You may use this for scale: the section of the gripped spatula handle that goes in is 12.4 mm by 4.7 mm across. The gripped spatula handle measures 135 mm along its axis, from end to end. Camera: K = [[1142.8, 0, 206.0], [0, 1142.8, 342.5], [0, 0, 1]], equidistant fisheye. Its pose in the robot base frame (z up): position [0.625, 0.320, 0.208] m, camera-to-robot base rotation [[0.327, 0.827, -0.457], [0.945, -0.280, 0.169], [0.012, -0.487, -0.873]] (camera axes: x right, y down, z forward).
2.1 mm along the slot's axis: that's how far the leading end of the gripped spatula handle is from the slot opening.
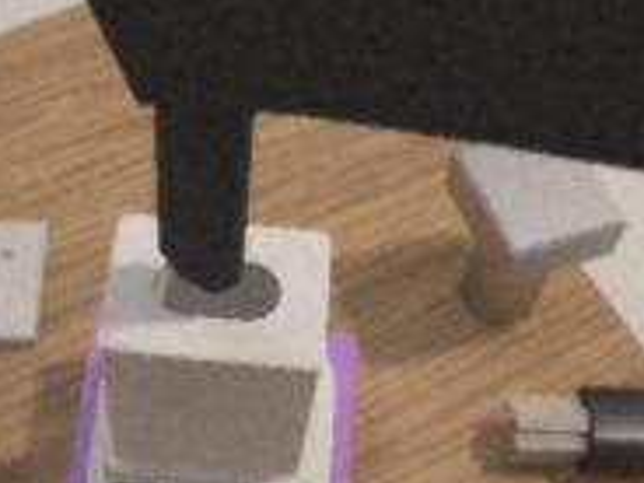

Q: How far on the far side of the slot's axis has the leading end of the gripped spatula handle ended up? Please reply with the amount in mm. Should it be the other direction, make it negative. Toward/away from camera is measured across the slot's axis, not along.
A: 0.1

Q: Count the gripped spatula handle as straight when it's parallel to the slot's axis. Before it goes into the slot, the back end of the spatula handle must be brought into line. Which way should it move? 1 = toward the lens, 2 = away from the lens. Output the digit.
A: 1

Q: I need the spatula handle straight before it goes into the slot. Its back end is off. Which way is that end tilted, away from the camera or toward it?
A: Away from the camera.

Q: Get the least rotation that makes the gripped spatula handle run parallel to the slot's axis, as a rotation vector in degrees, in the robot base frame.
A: [2, 5, 0]

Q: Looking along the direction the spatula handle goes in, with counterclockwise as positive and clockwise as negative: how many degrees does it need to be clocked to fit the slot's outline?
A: 27°

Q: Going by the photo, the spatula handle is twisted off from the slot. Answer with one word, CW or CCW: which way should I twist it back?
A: CCW

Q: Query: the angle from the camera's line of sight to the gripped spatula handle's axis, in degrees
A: 38°

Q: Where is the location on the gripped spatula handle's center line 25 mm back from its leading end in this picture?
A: (202, 145)

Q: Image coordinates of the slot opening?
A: (217, 287)

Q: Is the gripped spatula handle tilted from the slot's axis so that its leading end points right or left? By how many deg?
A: 0°

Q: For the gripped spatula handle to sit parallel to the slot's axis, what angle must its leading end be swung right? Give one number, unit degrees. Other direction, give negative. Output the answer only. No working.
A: 0

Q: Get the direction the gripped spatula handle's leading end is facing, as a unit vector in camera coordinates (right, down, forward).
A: [-0.01, 0.56, 0.83]

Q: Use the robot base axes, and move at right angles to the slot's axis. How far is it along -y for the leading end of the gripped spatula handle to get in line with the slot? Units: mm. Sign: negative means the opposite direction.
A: -2.1

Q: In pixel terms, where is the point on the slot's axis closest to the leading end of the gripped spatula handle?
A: (217, 279)

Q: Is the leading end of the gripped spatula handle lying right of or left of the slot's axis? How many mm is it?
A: Left, 2.3 mm

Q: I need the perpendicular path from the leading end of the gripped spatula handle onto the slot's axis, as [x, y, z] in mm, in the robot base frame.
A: [0.8, 2.1, 0.0]

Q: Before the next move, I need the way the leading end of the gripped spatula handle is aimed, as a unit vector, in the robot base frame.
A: [0.09, -0.03, -1.00]

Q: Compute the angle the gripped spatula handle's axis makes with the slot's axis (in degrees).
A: 5°
